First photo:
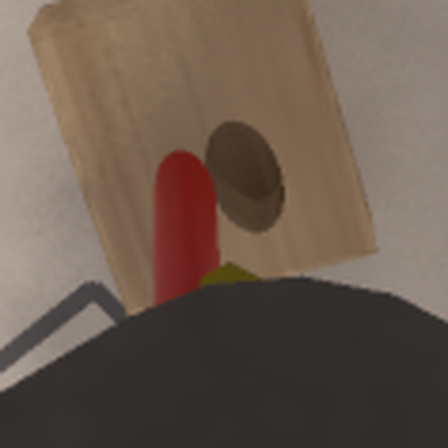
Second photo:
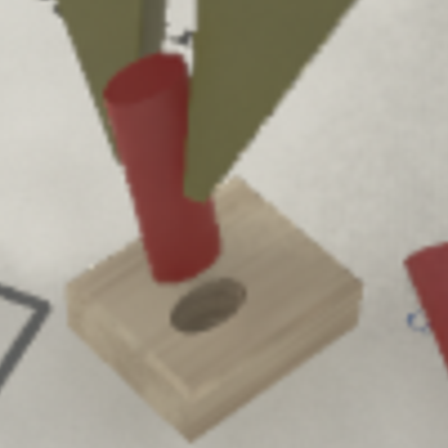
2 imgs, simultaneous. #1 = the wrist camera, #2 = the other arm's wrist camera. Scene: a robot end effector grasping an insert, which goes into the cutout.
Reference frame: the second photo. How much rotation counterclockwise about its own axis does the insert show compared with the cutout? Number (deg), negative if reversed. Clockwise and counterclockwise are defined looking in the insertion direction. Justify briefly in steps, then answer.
Across its tip, its midline runs from [153, 280] to [220, 241]
Matched to the cutout, that would run from [157, 284] to [216, 237]
So it's rolled about 10° clockwise
Answer: -10
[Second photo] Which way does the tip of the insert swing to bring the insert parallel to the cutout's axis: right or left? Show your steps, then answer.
Tip at [187, 260]
30 mm back along its center line: [160, 146]
If it were straight, that would be at [188, 124]
The difference has a component of 27.2 px left
At about 7.08 px/mm, that's 27.2 / 7.08 = 3.8 mm
Its tail end leans asin(3.8 / 30) = 7° that way, so its tip points right
Answer: Left
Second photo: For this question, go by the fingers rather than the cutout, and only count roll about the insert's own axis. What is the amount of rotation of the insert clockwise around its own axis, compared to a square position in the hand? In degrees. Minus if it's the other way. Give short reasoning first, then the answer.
Across its tip, its midline runs from [153, 280] to [220, 241]
Square in the fingers, that would run from [166, 290] to [207, 231]
So it's rolled about 28° clockwise
Answer: 28
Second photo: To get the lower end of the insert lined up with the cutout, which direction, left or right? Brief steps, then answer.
Tip at [187, 260], cutout at [208, 305]
Gap along the axis ≈ 4.2 mm
Pushed straight in, it lands at [186, 278]
Its miss has a component of 21.9 px left
Scale that way ≈ 6.4 px/mm
Offset = 21.9 / 6.4 = 3.4 mm
Answer: Right
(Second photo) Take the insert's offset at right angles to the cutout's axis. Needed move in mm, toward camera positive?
5.5 mm
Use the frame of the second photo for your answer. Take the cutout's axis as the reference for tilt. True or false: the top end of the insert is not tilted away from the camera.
True
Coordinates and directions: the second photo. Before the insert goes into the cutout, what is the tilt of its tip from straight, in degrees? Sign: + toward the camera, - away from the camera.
-8°
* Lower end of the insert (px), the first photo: [185, 198]
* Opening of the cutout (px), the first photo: [244, 177]
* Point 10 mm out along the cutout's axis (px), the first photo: [243, 213]
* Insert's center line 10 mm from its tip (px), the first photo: [186, 250]
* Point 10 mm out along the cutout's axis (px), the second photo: [209, 264]
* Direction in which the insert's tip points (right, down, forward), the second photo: [0.10, 0.48, 0.87]
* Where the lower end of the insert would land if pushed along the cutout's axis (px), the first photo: [187, 183]
